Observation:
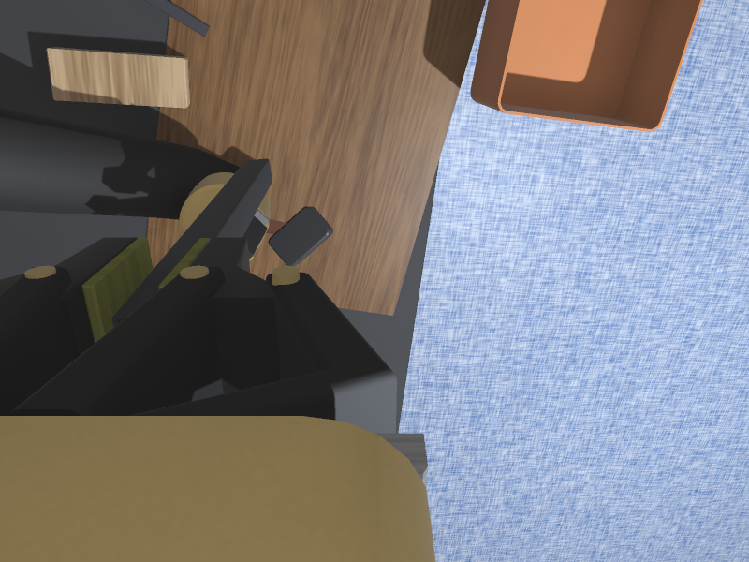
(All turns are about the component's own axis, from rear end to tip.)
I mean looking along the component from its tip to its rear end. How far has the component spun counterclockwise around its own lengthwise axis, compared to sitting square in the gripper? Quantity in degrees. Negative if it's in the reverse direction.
-5.4
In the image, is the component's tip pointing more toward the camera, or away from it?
away
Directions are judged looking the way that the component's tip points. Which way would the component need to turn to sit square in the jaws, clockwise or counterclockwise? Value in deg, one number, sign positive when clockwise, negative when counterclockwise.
+5.4
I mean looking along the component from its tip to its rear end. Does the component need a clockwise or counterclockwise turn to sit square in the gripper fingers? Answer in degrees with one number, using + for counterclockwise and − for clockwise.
+5.4
